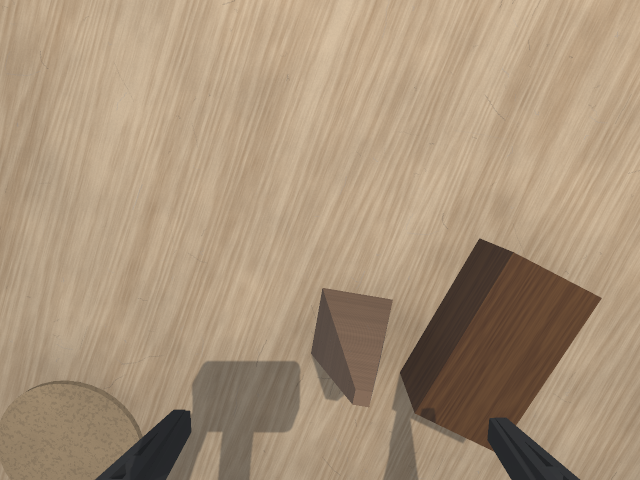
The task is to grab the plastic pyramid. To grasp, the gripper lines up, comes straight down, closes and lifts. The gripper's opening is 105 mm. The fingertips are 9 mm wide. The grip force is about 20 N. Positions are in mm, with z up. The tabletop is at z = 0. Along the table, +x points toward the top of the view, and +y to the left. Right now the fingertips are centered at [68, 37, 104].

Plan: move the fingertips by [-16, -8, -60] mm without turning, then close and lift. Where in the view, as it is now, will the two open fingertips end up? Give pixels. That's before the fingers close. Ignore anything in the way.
[249, 374] and [451, 379]

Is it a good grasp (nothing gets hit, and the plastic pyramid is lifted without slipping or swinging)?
Yes

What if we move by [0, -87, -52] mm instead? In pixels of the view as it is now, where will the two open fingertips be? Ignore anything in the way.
[405, 354] and [623, 359]

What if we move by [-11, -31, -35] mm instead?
[288, 395] and [523, 400]

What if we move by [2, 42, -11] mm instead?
[93, 396] and [364, 403]
